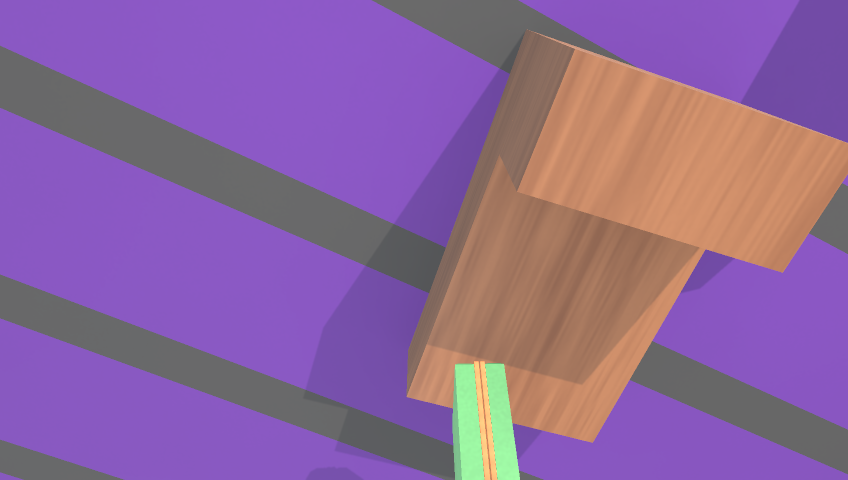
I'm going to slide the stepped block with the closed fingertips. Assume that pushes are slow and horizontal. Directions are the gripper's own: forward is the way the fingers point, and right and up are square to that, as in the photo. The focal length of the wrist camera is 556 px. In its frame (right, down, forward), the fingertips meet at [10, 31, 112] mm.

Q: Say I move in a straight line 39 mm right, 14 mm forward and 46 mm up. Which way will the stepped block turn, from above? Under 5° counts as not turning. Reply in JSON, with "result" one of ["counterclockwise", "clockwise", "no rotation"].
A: {"result": "no rotation"}

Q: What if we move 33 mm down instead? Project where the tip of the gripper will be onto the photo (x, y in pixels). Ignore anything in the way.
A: [468, 469]
